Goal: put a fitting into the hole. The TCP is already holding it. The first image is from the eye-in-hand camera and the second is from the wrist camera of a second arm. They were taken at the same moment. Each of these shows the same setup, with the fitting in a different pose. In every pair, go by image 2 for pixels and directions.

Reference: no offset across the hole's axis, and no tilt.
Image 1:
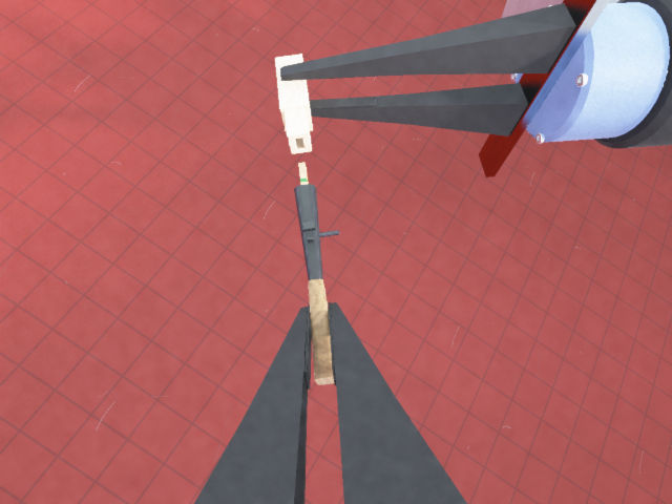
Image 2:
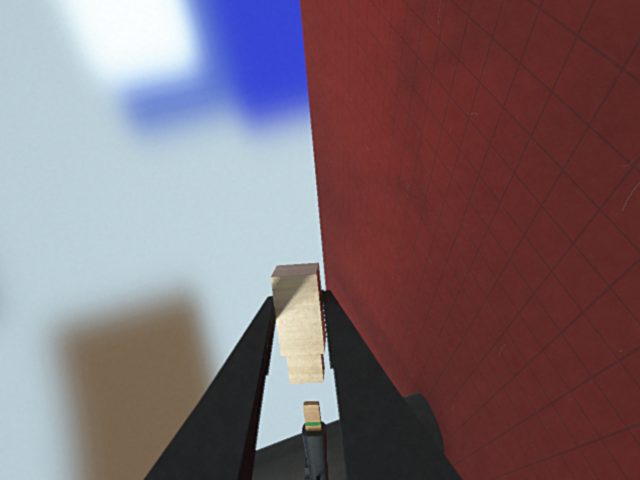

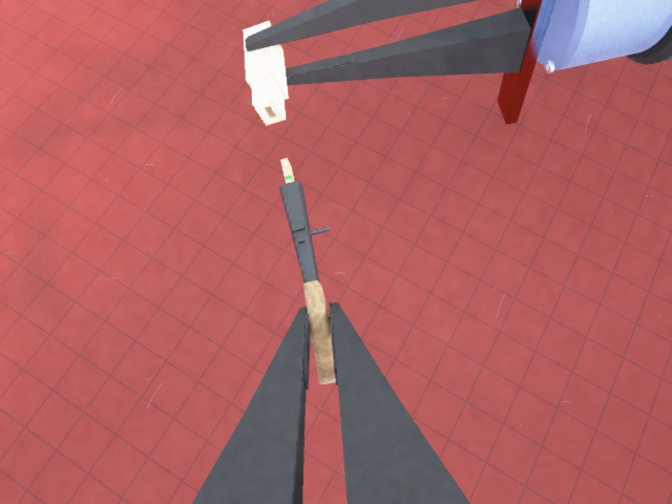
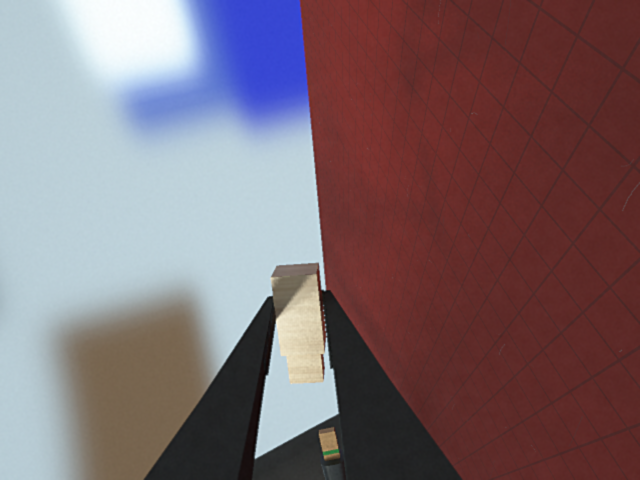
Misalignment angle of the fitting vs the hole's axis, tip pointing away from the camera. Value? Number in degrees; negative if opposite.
5
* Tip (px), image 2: (326, 430)

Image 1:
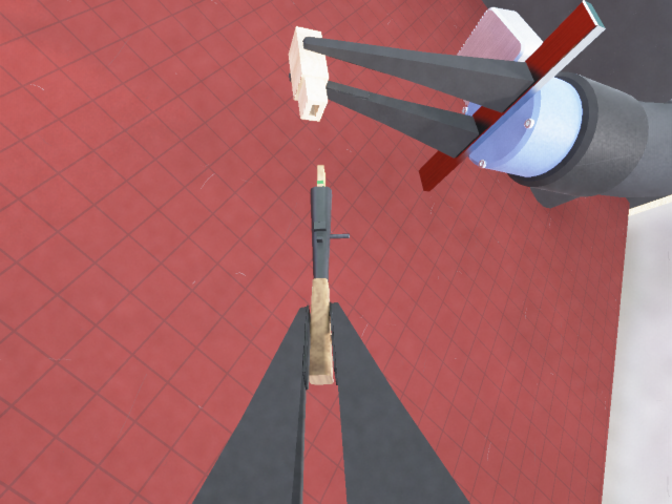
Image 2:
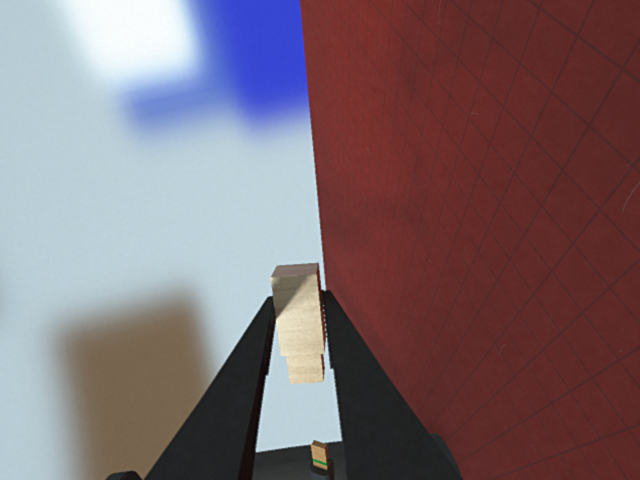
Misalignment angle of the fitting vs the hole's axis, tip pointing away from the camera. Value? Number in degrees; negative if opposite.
-7
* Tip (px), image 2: (319, 444)
